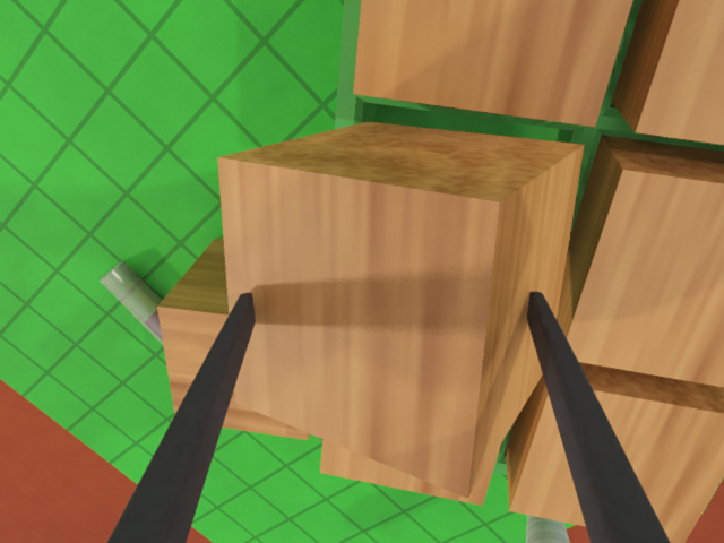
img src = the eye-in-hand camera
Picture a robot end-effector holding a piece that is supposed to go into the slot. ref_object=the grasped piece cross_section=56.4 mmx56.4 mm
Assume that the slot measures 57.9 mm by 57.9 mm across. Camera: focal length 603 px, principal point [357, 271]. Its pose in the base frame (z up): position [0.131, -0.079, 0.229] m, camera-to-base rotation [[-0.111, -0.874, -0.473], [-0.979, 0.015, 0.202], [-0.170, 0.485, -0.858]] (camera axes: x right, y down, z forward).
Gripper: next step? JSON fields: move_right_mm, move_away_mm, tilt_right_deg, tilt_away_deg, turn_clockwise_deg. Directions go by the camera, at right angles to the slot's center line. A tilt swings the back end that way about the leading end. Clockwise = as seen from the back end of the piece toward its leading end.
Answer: {"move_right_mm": -2.8, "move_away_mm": 2.1, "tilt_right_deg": 21, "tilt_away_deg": 7, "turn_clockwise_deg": 7}
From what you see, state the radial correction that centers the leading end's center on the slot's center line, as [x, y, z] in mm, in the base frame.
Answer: [-1.8, 3.0, 0.0]
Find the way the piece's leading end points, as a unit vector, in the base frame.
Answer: [-0.16, -0.35, -0.92]
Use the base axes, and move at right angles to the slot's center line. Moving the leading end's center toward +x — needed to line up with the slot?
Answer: No
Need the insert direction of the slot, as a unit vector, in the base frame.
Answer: [0.00, 0.00, -1.00]
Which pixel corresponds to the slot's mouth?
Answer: [448, 214]
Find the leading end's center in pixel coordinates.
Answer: [457, 240]
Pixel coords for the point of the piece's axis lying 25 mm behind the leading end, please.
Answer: [415, 270]
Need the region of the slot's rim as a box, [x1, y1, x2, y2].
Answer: [345, 103, 574, 311]
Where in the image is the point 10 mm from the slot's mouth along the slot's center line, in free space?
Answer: [447, 228]
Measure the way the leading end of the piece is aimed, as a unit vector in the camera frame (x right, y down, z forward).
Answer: [0.52, -0.32, 0.79]
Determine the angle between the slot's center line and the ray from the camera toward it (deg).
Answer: 24
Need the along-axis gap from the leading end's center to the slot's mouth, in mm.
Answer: 21.5
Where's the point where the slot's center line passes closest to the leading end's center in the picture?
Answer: [445, 246]
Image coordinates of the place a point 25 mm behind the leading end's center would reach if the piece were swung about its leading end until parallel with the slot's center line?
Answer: [454, 288]
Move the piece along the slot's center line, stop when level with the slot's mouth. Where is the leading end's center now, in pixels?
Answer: [459, 208]
